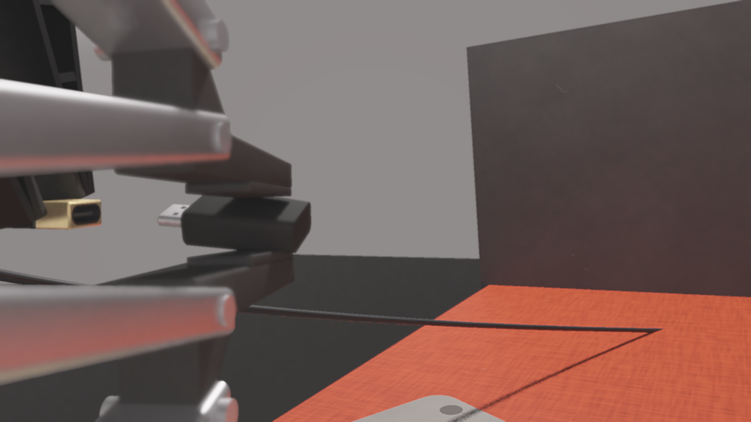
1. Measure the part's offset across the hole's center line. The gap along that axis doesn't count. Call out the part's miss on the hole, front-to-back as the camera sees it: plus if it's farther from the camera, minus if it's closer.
+1 mm
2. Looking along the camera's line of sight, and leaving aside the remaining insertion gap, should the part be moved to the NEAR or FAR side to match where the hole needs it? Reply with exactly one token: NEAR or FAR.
NEAR
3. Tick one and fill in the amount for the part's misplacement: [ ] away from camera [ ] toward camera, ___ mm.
Away from camera, 1 mm
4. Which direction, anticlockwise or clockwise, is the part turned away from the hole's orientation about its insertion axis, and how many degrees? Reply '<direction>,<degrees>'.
anticlockwise,19
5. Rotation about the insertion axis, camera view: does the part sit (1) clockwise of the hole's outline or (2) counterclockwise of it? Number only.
2
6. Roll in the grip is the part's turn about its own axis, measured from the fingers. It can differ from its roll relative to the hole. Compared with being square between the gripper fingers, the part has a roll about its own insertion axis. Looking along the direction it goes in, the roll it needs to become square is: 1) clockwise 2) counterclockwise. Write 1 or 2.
1
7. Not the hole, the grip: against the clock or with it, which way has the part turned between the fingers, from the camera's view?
against
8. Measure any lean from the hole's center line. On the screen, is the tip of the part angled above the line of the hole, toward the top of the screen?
Yes
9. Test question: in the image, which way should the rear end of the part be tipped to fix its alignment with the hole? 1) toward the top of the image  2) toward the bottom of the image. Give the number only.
1
